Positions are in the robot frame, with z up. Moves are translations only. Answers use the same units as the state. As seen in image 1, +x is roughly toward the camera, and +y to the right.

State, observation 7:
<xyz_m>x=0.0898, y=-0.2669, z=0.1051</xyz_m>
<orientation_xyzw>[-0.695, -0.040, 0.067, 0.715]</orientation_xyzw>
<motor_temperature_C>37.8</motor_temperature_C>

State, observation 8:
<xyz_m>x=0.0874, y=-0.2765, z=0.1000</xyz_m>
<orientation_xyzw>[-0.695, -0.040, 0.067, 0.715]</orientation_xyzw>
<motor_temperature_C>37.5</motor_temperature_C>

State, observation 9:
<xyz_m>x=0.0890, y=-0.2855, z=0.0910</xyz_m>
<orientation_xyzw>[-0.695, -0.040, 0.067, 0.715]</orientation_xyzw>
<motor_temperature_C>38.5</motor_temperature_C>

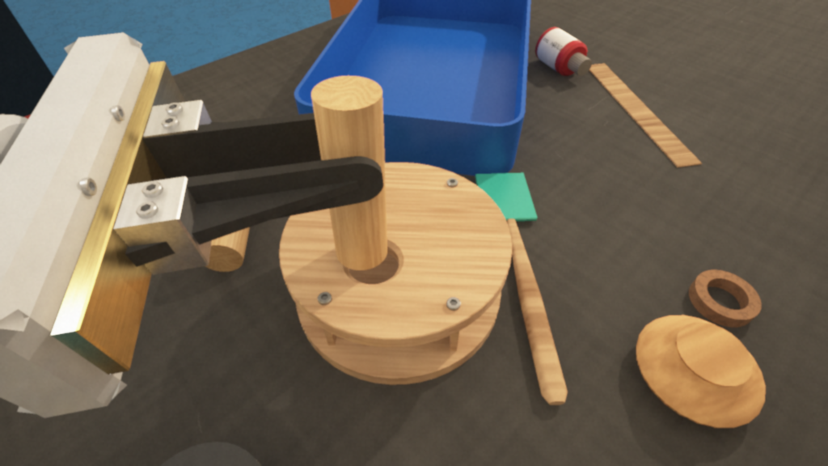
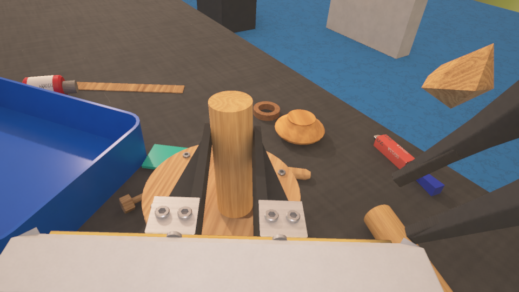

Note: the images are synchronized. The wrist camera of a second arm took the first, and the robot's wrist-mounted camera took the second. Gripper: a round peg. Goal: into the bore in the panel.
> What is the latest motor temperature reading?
38.5 C
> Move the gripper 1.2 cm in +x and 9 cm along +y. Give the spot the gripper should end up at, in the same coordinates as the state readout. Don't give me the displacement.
x=0.1010, y=-0.1955, z=0.0910
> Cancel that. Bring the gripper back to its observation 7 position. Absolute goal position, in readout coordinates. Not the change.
x=0.0898, y=-0.2669, z=0.1051
